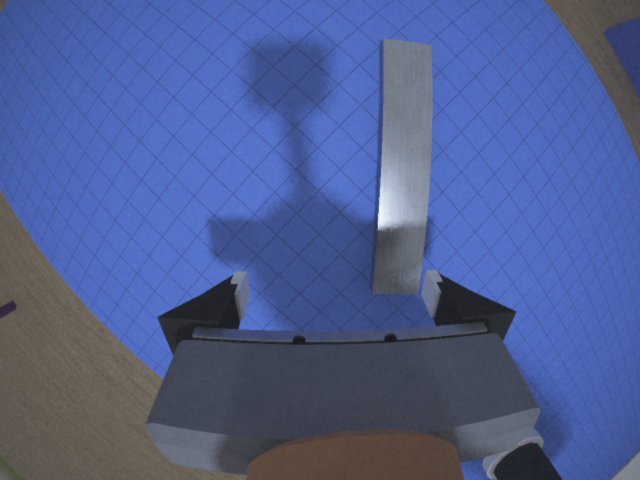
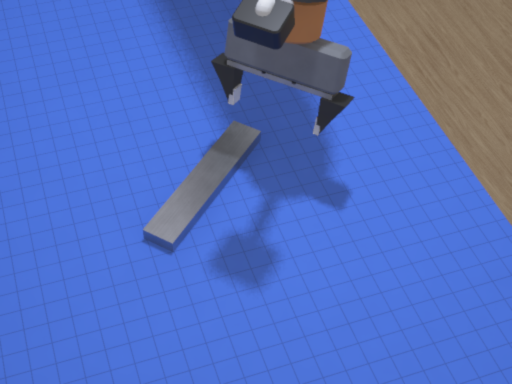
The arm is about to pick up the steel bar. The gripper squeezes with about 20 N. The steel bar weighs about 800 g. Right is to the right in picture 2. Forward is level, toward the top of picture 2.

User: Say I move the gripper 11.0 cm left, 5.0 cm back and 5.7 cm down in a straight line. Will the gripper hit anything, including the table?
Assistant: No.
